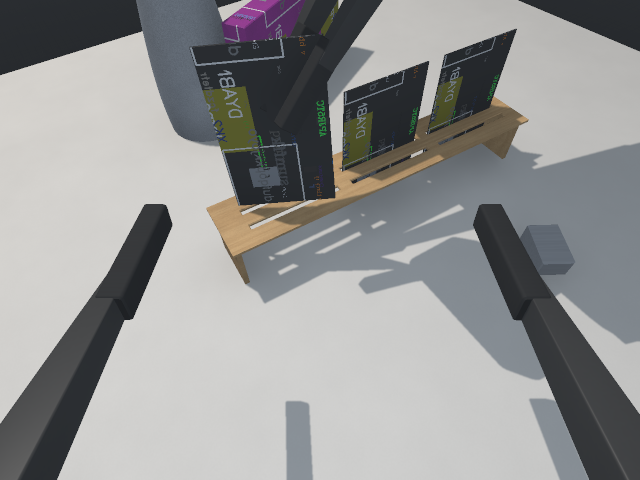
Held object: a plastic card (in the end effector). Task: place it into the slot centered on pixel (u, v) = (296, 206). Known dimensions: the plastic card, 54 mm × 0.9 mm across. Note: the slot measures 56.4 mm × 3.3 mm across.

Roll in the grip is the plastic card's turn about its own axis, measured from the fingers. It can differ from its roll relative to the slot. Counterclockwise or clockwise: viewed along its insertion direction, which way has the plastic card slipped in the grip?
It has slipped clockwise in the grip.
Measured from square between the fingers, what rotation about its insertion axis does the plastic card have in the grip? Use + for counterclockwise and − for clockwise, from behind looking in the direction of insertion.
-29°
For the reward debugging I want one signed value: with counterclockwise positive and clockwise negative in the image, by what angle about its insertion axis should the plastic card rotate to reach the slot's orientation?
29°
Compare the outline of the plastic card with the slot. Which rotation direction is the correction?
Counterclockwise
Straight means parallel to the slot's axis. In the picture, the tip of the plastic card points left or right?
right
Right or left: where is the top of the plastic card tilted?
left
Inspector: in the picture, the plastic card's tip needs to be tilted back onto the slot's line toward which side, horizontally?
Left
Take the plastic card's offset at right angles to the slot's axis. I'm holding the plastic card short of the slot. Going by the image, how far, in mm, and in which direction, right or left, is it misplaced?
4.8 mm, left
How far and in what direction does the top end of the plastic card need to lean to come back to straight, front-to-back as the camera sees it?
6° toward the camera
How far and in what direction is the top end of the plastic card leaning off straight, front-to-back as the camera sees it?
6° away from the camera
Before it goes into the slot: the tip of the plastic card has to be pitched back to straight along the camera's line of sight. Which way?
Away from the lens
